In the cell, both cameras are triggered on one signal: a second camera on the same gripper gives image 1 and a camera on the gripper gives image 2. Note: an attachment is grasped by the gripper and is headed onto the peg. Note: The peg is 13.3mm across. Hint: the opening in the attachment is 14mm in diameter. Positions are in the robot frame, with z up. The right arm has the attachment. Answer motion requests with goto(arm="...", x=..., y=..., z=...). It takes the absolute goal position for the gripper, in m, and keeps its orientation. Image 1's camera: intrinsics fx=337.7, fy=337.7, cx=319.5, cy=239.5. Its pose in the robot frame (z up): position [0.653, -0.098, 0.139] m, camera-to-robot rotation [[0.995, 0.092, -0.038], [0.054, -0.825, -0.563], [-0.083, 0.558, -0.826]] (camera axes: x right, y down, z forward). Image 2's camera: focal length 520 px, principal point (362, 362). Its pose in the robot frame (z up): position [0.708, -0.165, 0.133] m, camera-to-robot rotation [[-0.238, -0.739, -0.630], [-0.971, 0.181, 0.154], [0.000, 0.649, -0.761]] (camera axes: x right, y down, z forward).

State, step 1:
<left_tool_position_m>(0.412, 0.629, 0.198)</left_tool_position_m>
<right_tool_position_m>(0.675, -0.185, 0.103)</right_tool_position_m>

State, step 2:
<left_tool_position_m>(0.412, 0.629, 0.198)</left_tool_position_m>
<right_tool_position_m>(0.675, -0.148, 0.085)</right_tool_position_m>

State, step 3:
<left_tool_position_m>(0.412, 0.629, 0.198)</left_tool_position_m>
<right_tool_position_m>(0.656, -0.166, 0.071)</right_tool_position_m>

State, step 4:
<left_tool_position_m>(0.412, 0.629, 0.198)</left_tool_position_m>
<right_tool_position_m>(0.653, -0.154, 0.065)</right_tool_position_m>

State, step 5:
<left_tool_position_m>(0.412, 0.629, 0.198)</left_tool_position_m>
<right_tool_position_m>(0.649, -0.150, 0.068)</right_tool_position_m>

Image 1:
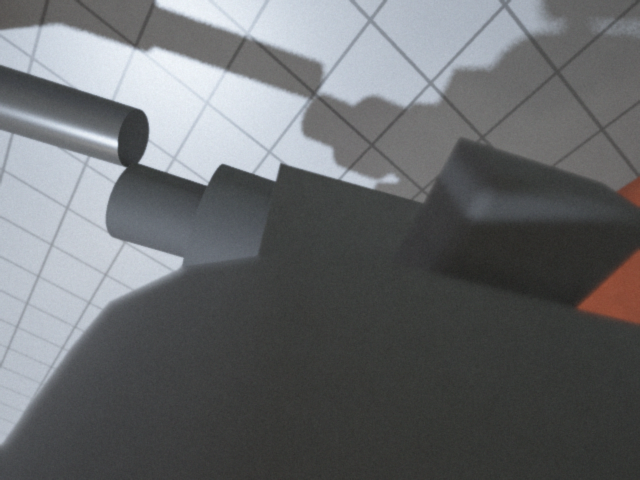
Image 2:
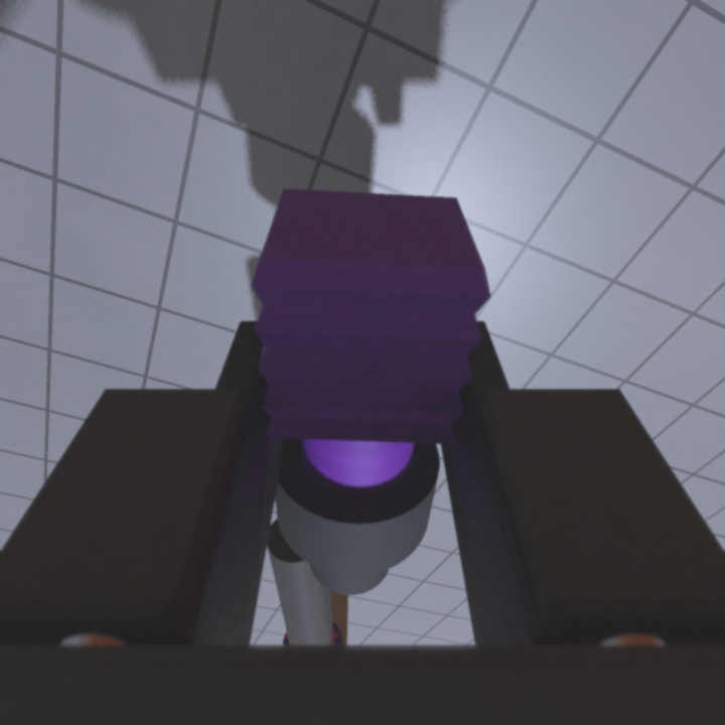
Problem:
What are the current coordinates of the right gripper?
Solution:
(0.649, -0.150, 0.068)

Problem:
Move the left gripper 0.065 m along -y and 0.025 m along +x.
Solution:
goto(arm="left", x=0.437, y=0.564, z=0.198)

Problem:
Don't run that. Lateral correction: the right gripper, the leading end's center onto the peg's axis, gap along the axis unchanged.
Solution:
goto(arm="right", x=0.652, y=-0.138, z=0.062)
